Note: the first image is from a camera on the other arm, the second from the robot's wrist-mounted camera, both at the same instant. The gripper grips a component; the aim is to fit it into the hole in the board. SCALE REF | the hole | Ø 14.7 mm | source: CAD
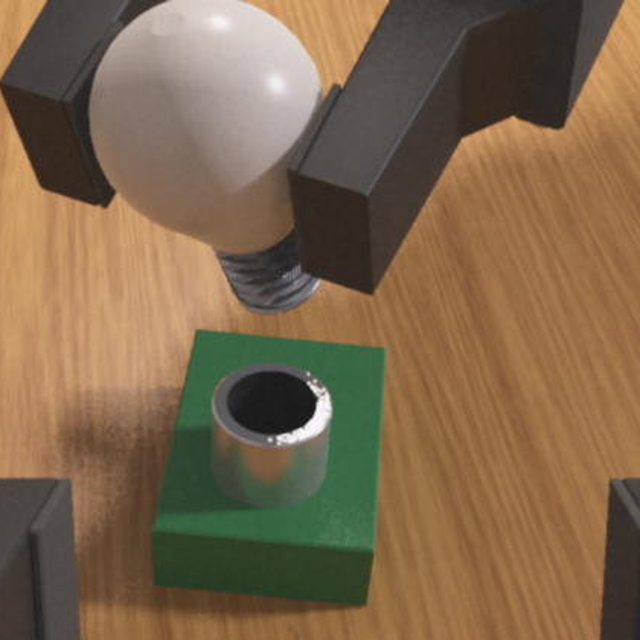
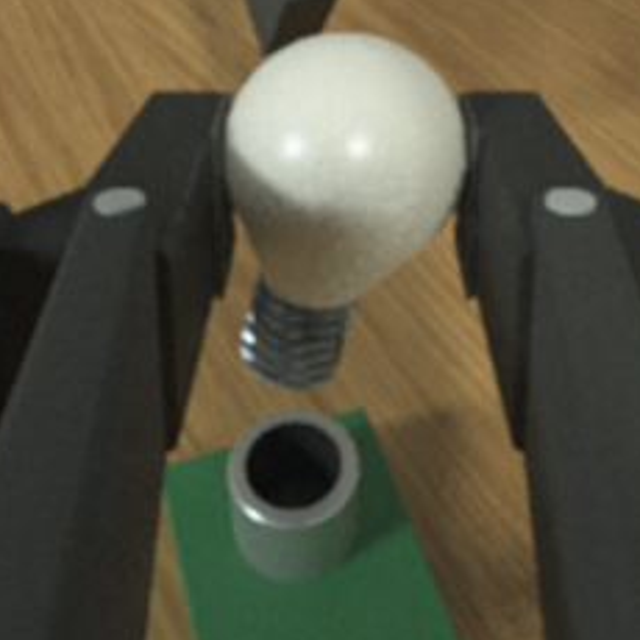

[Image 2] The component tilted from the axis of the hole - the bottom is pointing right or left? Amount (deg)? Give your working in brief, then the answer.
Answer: Bottom at [287, 359]
30 mm back along its center line: [341, 165]
If it were straight, that would be at [279, 196]
The difference has a component of 64.8 px right
At about 8.2 px/mm, that's 64.8 / 8.2 = 7.9 mm
Its upper end leans asin(7.9 / 30) = 15° that way, so its bottom points left
=> 15 deg left
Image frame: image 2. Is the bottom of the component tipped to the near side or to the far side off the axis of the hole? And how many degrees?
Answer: 14 deg to the near side
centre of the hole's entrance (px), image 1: [272, 402]
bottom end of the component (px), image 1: [279, 281]
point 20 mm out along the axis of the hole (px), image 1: [277, 307]
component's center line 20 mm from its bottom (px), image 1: [237, 184]
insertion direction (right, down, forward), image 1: [-0.07, 0.71, 0.70]
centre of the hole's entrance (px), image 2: [293, 464]
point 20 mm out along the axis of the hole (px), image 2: [289, 379]
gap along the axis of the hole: 24.8 mm
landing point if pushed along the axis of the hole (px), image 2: [293, 466]
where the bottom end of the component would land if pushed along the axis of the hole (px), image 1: [273, 400]
